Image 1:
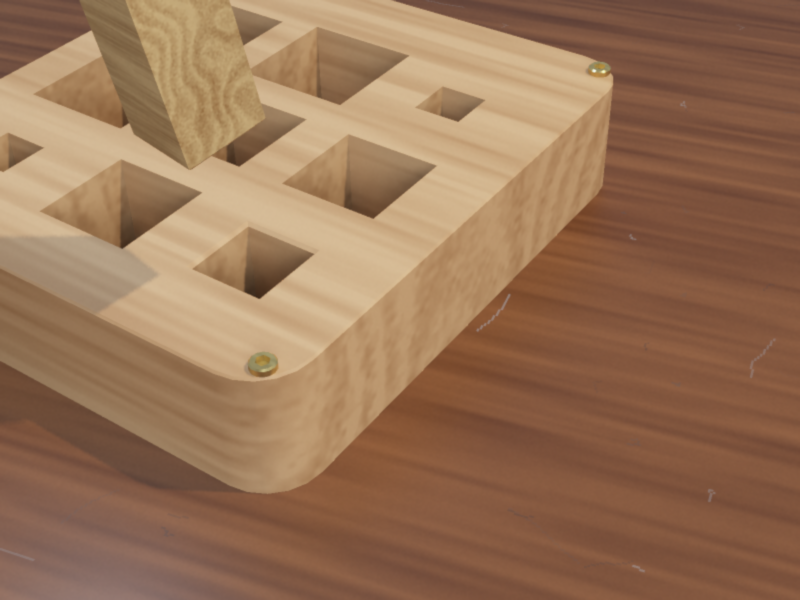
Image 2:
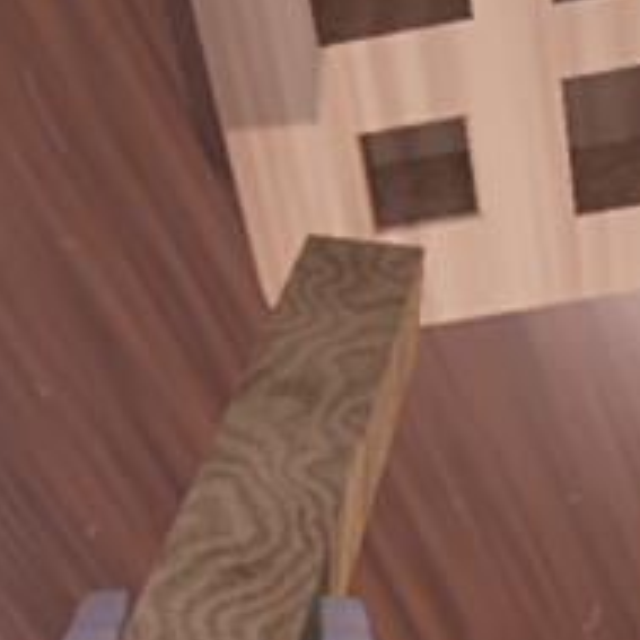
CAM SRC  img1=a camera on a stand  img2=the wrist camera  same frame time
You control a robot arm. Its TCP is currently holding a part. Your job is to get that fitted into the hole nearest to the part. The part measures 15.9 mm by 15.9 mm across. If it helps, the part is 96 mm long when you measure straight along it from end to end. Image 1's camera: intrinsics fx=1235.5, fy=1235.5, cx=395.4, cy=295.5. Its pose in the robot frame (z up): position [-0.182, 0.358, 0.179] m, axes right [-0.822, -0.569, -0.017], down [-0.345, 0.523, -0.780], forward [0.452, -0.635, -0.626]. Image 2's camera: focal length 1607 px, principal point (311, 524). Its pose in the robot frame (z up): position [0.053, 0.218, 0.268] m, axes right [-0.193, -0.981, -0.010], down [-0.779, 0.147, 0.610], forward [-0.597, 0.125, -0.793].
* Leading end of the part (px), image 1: (200, 130)
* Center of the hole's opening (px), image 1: (253, 258)
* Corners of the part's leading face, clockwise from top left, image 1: (142, 137), (208, 93), (259, 123), (191, 169)
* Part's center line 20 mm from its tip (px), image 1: (164, 27)
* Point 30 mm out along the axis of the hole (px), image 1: (237, 117)
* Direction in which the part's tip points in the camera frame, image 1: [0.17, 0.69, 0.70]
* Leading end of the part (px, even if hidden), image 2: (364, 290)
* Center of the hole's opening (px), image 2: (419, 175)
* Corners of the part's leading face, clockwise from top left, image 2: (315, 237), (419, 249), (412, 341), (312, 329)
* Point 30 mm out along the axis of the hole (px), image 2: (429, 271)
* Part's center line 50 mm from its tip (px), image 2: (288, 495)
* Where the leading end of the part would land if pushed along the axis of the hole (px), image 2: (361, 186)
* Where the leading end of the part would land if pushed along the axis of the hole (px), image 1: (221, 283)
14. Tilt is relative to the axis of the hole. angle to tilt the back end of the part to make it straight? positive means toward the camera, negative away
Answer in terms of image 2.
-2°
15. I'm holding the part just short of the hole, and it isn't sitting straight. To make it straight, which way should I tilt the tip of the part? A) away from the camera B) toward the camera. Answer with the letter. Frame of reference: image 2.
B
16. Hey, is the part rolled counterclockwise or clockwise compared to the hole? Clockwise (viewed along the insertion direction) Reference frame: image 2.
Clockwise
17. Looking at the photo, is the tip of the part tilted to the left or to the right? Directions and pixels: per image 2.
To the right.
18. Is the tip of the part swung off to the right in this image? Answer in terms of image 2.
Yes.
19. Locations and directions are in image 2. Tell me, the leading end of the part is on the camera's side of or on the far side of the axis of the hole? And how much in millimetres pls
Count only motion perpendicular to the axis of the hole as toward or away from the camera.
Far side, 1.0 mm
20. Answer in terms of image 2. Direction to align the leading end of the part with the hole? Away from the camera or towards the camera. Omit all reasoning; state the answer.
Towards
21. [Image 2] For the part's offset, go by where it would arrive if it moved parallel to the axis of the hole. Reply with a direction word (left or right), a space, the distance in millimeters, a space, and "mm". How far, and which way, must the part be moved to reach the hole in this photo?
right 9.0 mm
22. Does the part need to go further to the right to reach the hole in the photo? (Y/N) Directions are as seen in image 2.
Y
